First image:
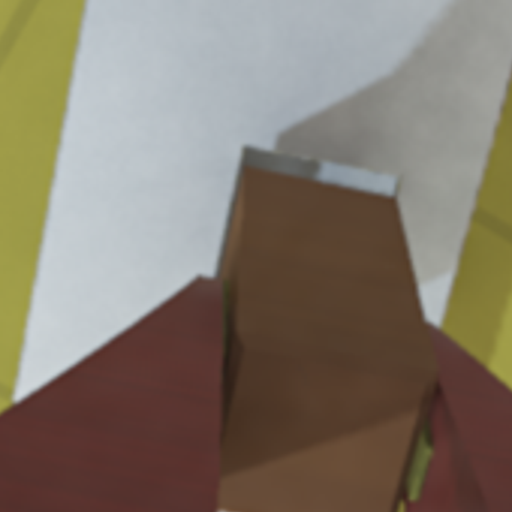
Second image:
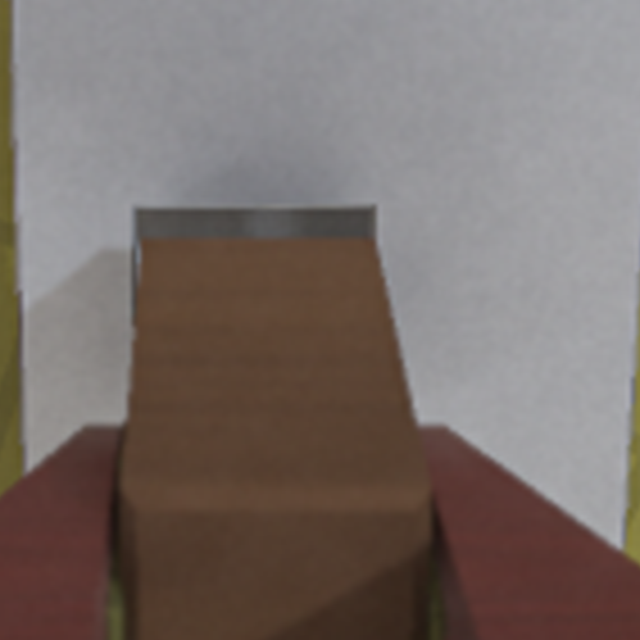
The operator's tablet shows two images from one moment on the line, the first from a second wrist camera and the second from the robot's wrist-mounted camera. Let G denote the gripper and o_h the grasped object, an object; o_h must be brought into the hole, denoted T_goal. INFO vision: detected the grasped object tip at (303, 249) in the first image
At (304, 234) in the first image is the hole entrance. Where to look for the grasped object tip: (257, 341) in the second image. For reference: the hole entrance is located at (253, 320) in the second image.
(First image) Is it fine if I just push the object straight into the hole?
Yes. It's lined up and straight, so guide it straight in.
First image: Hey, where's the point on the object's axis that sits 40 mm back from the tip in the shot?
(313, 418)
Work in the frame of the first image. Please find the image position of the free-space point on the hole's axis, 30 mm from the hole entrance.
(311, 346)
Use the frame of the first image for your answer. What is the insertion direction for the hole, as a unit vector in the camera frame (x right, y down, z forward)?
[0.04, -0.32, 0.95]
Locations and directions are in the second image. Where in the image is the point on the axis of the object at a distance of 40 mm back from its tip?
(272, 592)
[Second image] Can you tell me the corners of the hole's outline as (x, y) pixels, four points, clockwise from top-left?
(135, 209), (373, 208), (367, 427), (137, 427)
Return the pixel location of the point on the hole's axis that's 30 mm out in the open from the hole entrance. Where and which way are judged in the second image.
(262, 485)
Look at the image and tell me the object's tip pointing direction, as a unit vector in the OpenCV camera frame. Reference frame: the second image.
[0.04, -0.32, 0.95]
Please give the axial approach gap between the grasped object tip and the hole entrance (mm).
4.6 mm
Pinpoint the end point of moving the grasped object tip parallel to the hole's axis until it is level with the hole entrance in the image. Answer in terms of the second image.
(256, 320)
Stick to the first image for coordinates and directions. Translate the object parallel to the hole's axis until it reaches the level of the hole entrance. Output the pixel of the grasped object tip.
(302, 234)
